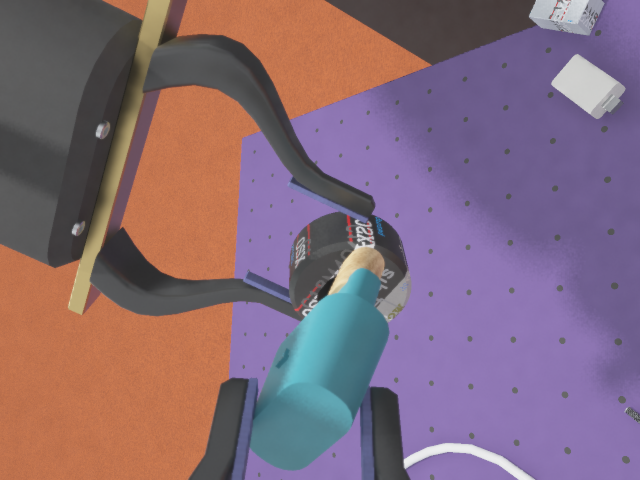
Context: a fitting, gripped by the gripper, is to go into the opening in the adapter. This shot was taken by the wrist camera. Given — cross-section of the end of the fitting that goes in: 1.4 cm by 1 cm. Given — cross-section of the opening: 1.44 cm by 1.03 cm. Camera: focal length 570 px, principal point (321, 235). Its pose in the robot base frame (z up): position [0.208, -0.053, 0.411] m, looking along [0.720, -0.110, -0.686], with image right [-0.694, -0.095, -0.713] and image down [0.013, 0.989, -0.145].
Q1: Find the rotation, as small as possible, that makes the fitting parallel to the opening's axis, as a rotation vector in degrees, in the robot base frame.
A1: [-12, -14, 4]
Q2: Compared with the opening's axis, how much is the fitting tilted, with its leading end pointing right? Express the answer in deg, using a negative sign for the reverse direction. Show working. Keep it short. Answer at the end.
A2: Leading end at (363, 265)
50 mm back along its center line: (312, 389)
If it were straight, that would be at (383, 415)
The difference has a component of 68.0 px left
At about 4.81 px/mm, that's 68.0 / 4.81 = 14.1 mm
Its back end leans asin(14.1 / 50) = 16° that way, so its leading end points right
Final answer: 16
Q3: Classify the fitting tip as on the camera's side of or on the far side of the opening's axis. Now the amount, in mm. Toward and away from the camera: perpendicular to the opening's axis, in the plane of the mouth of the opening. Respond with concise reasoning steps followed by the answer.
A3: Leading end at (363, 265), opening at (337, 293)
Gap along the axis ≈ 4.6 mm
Pushed straight in, it lands at (361, 255)
Its miss has a component of 34.7 px towards the camera
Scale that way ≈ 2.61 px/mm
Offset = 34.7 / 2.61 = 13.3 mm
Final answer: camera's side, 13.3 mm
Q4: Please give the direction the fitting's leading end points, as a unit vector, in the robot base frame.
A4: [0.41, -0.58, -0.70]
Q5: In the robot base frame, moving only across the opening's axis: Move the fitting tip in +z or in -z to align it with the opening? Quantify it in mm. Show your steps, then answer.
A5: Move right ≈ -8.2 mm, along [-0.72, -0.19, -0.67]
Move away from the camera ≈ 13.3 mm, along [0.36, 0.72, -0.59]
z: -8.2 × -0.67 + 13.3 × -0.59 = -2.4 mm
Final answer: -z, 2.4 mm
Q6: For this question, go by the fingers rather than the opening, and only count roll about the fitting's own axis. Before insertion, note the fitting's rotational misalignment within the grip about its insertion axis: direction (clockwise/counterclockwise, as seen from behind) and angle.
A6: Clockwise, 30°
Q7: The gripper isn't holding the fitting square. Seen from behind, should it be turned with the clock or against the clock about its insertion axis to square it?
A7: It should be turned against the clock.
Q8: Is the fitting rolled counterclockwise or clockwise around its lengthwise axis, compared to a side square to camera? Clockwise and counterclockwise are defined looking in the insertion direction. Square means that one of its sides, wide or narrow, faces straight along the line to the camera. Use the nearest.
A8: clockwise
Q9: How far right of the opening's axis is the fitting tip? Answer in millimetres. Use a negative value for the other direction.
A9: 8.2
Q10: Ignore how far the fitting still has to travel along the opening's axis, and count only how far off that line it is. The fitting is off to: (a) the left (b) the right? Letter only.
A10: b
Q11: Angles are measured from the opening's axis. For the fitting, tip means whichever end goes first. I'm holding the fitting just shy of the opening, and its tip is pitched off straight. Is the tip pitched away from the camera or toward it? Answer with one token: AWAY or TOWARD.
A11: AWAY
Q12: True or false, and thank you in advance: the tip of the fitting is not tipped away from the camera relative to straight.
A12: False
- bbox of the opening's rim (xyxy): [317, 275, 358, 309]
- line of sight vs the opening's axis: 42°
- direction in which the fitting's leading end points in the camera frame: [0.27, -0.47, 0.84]
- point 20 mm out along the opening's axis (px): (341, 342)
